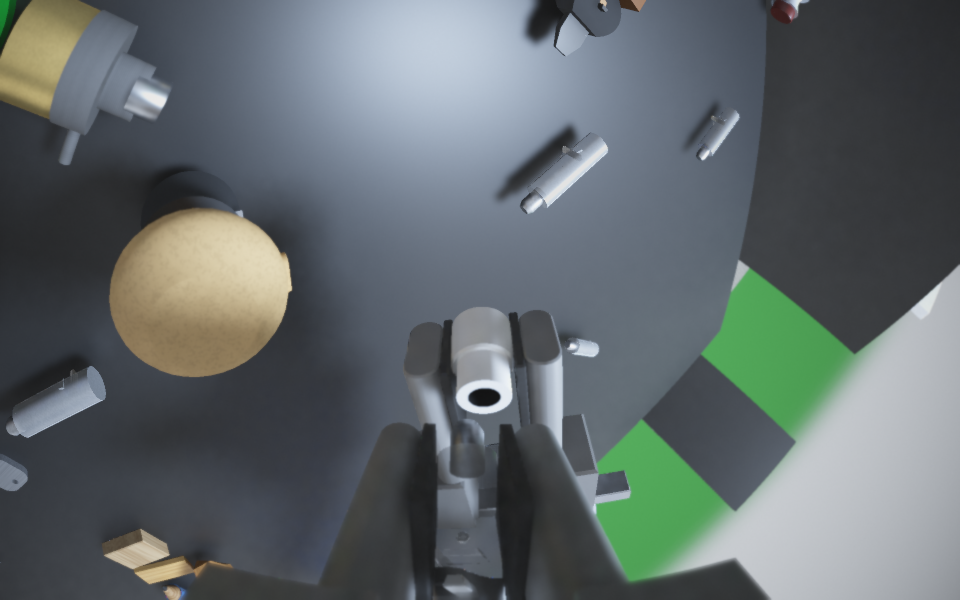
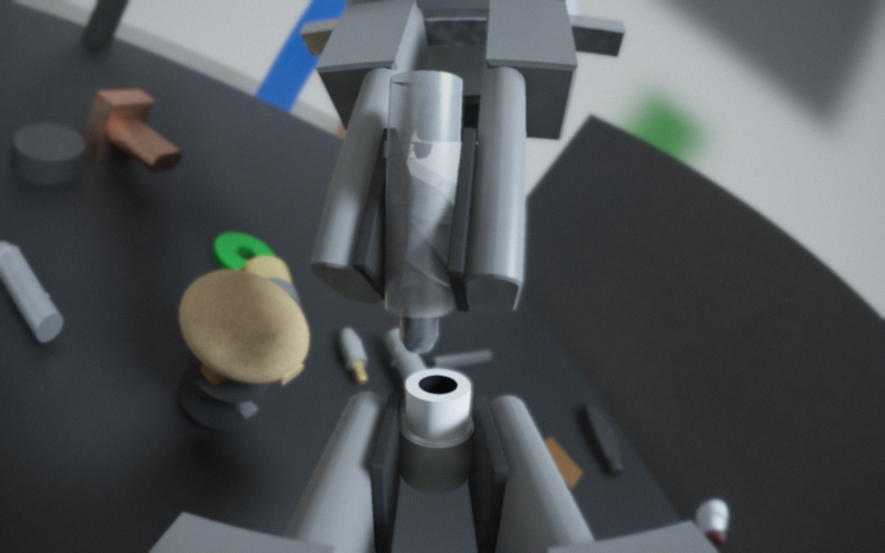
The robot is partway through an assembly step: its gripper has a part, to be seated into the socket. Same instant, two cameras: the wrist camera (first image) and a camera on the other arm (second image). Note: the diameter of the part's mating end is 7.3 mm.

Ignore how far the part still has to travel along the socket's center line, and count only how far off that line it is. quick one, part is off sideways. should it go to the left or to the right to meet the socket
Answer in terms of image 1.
to the right
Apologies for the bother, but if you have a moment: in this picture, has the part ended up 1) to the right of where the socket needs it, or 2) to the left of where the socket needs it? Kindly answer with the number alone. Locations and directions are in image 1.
2
